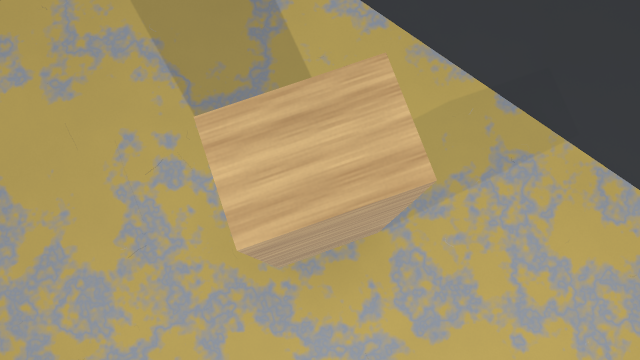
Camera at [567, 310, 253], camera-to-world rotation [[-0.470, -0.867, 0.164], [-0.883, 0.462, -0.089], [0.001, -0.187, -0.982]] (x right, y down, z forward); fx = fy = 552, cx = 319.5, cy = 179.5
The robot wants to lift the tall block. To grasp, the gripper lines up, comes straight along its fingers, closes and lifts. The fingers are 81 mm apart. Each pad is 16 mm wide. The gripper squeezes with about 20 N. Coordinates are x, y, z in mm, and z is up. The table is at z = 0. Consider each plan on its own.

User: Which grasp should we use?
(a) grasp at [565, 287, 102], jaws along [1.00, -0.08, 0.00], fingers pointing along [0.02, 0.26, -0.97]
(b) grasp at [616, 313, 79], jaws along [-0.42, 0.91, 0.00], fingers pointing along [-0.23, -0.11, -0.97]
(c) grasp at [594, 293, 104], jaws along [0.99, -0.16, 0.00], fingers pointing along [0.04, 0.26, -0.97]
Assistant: (c)
